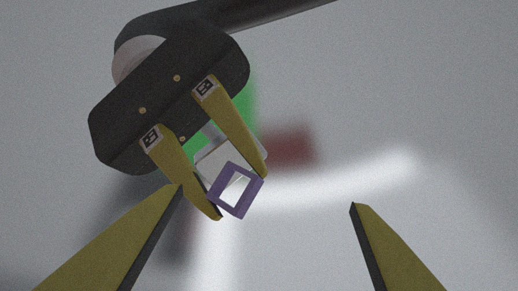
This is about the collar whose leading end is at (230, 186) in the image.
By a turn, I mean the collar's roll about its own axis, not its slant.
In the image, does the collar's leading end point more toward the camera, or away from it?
Toward

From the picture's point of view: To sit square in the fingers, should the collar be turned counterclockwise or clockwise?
Clockwise

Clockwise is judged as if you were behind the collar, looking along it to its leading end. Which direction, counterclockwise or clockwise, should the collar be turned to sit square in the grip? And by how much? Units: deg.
Counterclockwise, 19°

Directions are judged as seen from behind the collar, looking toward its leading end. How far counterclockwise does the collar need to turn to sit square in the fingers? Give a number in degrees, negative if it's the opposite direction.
+19
